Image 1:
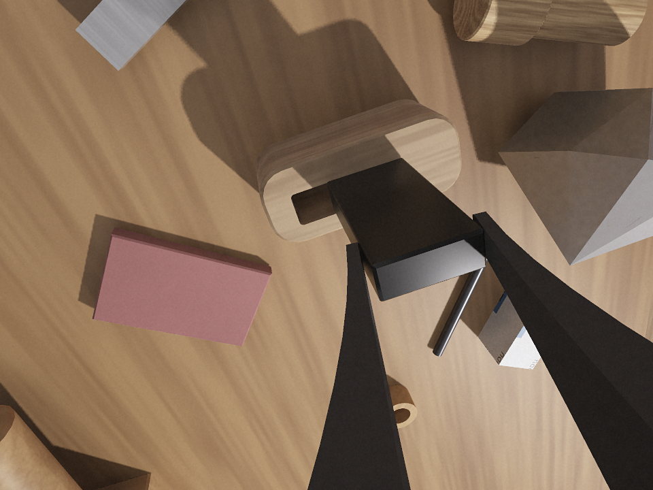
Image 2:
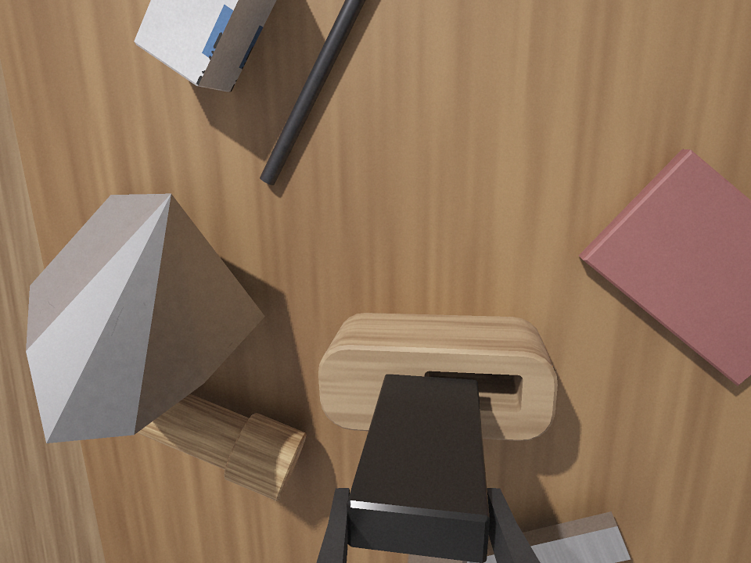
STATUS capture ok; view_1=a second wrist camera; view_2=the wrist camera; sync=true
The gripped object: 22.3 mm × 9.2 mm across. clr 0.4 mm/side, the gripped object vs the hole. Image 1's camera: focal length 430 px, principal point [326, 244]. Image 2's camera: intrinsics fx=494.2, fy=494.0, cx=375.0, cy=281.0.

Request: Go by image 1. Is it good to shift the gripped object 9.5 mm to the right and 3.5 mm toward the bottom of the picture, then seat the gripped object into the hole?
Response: Not yet. That move goes the wrong way. Move the gripped object 9.5 mm to the left and 3.5 mm toward the bottom of the picture. Then push it straight in.
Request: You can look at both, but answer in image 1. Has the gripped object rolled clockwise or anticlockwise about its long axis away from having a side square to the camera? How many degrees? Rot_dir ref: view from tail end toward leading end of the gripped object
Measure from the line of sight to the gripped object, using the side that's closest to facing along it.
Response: 22° clockwise
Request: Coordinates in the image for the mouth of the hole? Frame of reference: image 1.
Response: [334, 197]
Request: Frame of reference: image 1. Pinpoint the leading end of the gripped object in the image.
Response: [367, 183]
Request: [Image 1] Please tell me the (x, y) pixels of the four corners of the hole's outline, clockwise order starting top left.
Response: [289, 195], [368, 168], [376, 199], [300, 226]
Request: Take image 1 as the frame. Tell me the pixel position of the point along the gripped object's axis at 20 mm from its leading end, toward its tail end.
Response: [390, 212]
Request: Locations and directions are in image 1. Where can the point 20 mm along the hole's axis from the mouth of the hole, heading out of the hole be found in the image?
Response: [351, 229]
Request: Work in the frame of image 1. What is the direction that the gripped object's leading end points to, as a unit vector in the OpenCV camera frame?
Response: [-0.19, -0.47, 0.86]
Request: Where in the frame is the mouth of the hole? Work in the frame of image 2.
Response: [472, 391]
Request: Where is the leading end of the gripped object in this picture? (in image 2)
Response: [430, 392]
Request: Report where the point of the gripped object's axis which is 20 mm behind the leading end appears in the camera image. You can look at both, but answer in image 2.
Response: [425, 440]
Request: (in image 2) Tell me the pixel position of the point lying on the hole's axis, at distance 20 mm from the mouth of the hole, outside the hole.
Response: [475, 440]
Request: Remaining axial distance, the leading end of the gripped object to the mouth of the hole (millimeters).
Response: 0.1 mm
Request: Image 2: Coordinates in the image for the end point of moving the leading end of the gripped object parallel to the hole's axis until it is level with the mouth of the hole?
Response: [430, 392]
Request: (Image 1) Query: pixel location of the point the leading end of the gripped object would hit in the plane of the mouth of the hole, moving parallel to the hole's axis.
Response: [367, 183]
